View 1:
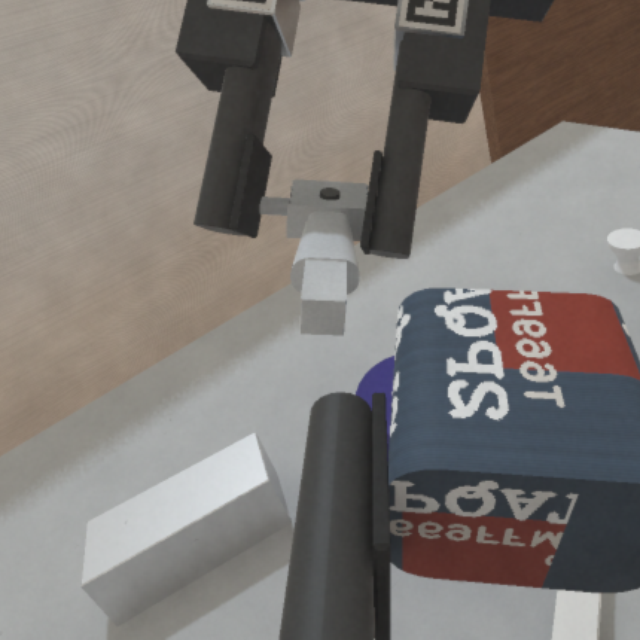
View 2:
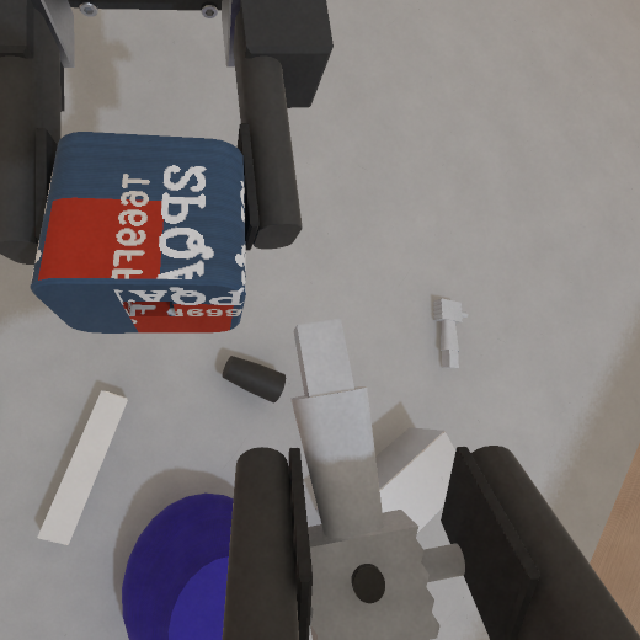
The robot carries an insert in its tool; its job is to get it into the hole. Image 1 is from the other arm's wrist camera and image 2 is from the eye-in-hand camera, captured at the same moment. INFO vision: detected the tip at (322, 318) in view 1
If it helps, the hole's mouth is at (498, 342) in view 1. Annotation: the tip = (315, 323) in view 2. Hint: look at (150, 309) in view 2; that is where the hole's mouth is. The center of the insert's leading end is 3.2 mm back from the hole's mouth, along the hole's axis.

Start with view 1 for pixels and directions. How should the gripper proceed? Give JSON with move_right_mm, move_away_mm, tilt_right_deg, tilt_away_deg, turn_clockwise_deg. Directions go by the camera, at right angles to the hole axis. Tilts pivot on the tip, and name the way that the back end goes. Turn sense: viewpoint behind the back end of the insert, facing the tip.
{"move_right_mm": 32.9, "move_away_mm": 0.2, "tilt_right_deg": 8, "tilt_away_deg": -9, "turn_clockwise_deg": 7}
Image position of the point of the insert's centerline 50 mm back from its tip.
(329, 202)
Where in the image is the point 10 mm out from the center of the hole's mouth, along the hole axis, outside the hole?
(493, 302)
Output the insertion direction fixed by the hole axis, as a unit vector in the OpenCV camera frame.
[-0.09, 0.57, -0.82]
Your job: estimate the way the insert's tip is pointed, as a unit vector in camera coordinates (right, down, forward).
[0.05, 0.43, -0.90]
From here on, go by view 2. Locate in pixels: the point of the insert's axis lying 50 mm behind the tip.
(367, 603)
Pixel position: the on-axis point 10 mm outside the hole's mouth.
(146, 360)
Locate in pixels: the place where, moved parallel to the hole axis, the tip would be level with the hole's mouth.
(314, 308)
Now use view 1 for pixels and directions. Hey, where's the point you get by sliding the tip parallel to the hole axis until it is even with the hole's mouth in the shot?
(319, 331)
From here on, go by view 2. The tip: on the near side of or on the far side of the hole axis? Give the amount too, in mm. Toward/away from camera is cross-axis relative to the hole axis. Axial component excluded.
far side, 0.9 mm
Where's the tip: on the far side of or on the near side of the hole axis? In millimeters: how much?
far side, 0.9 mm
